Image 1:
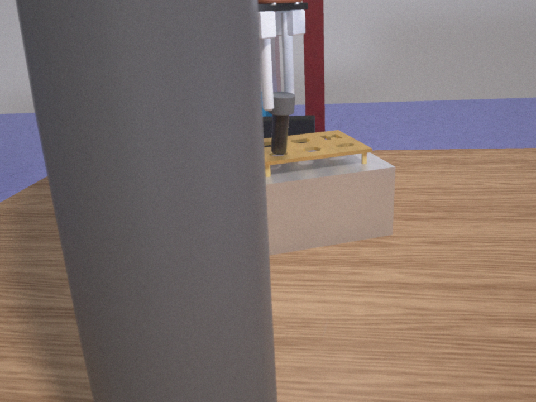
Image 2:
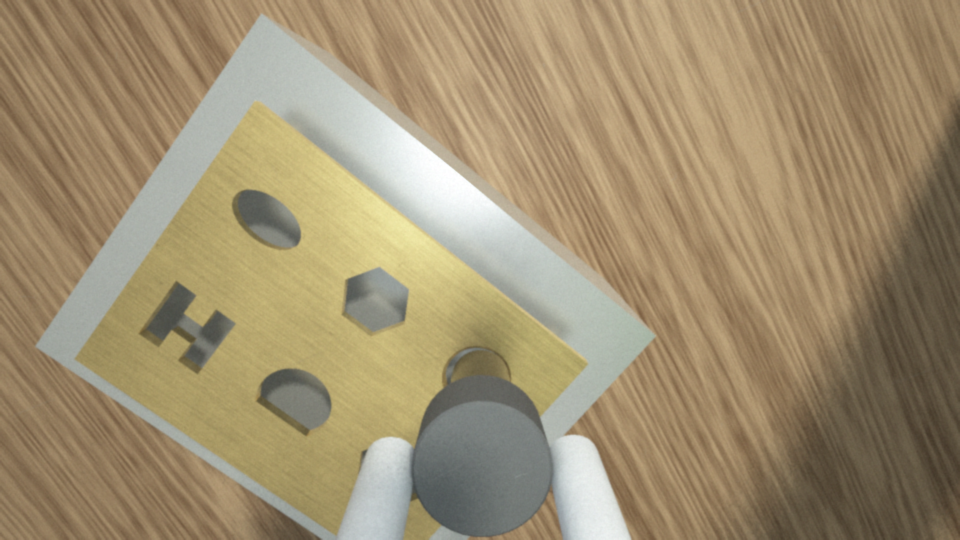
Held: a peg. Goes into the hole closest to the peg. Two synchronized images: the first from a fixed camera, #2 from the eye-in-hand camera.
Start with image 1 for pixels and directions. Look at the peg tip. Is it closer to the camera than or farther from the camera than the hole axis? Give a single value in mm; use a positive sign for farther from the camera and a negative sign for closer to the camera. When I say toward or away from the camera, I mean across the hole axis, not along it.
-1.5

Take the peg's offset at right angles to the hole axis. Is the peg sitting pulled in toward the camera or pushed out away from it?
Pulled in toward the camera, 1.5 mm.

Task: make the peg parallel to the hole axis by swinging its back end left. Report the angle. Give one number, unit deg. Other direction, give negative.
6

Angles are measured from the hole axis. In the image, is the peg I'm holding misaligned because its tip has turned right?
No

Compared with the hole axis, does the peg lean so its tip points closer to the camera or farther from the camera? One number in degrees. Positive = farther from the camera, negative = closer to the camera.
4

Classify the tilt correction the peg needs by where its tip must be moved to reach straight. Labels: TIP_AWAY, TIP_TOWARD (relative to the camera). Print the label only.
TIP_TOWARD

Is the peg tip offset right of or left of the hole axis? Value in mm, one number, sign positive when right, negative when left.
0.4
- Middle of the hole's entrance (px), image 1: (278, 153)
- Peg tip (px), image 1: (278, 153)
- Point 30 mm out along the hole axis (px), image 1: (276, 121)
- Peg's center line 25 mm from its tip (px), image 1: (280, 127)
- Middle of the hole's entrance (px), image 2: (476, 378)
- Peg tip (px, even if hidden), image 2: (480, 375)
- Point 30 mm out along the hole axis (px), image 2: (476, 437)
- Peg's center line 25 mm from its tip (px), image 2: (480, 408)
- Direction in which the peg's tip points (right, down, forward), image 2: [-0.01, -0.10, 1.00]
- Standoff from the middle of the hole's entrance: 0.8 mm
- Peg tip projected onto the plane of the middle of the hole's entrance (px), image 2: (480, 374)
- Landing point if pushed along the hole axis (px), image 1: (278, 153)

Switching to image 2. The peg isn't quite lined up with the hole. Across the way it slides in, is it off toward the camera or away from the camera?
toward
